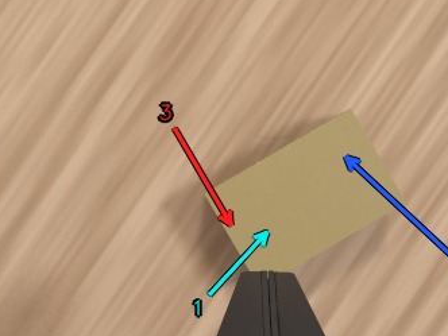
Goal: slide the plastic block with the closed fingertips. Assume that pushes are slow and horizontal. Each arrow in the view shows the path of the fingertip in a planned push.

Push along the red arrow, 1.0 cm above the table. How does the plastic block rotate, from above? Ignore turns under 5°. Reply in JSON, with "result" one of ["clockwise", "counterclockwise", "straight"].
{"result": "counterclockwise"}
